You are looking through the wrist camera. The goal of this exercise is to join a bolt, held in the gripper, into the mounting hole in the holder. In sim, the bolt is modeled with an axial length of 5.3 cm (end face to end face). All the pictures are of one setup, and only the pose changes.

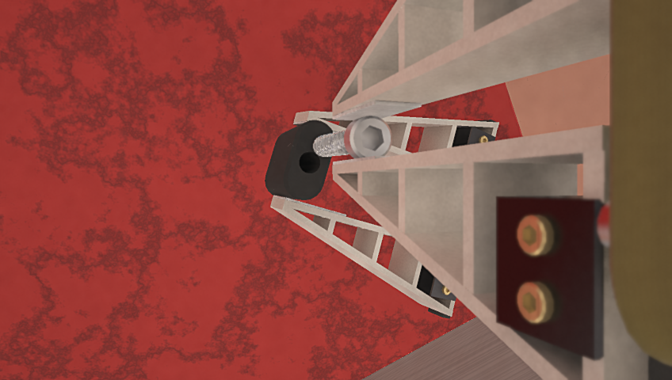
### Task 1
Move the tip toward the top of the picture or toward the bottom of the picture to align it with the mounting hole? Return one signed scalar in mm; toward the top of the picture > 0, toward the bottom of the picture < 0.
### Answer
-5
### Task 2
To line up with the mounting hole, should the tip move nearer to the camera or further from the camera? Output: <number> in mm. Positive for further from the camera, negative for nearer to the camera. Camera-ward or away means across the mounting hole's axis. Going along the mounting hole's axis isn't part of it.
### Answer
-6
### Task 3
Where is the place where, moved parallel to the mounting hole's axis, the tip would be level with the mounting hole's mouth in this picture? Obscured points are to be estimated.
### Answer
[321, 146]

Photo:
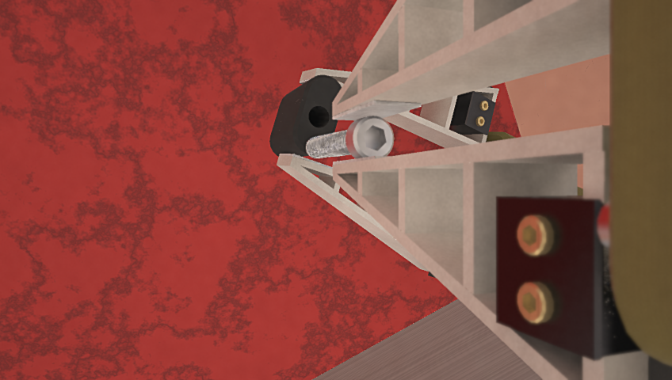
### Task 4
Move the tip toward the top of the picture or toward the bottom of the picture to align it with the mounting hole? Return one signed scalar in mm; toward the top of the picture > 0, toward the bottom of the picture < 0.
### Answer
11
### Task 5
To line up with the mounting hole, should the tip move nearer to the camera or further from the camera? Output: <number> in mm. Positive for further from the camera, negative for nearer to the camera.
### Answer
5
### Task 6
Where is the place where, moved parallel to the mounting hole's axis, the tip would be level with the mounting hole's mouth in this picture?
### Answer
[314, 148]

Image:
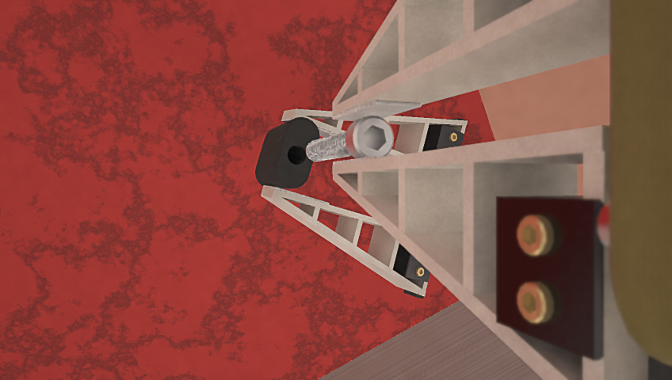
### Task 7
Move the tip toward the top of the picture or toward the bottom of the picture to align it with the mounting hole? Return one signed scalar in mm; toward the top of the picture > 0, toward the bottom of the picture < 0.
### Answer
0
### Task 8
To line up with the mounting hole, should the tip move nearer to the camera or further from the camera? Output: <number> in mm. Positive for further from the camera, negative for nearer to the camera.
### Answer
0
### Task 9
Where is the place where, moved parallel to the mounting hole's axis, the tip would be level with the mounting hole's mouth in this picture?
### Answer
[296, 155]

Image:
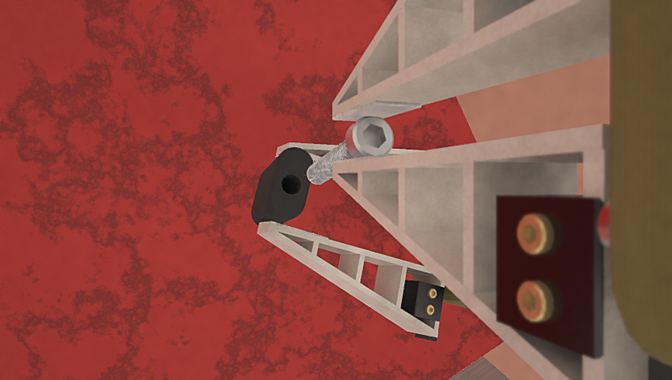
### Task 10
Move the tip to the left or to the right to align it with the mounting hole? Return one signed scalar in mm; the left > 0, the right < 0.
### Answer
4
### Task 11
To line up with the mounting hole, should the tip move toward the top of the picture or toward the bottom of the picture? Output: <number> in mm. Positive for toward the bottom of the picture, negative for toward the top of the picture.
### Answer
0
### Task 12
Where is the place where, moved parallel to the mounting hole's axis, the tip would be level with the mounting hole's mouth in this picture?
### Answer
[300, 185]

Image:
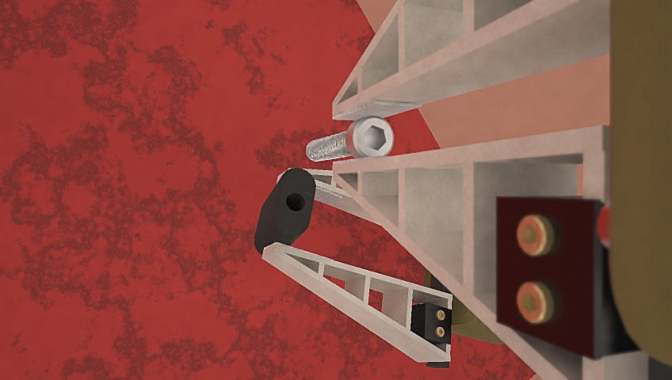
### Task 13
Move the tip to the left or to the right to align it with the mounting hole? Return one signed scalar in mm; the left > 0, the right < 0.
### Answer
-1
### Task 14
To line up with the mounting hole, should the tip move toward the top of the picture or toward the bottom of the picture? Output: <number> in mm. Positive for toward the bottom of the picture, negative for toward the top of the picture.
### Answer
9
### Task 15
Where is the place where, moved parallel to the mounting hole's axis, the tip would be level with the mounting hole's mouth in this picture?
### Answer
[293, 181]

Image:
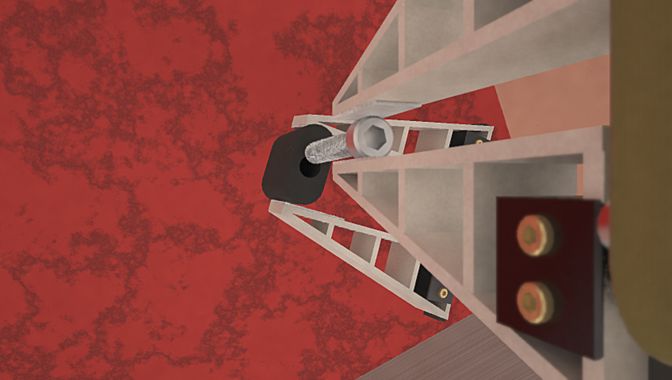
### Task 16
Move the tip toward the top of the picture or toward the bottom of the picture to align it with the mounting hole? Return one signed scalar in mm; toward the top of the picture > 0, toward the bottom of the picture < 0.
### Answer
-5
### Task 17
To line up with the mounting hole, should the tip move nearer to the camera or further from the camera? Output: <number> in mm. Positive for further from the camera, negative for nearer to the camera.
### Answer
-3
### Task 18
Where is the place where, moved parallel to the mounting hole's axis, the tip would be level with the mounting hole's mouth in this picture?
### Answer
[314, 153]
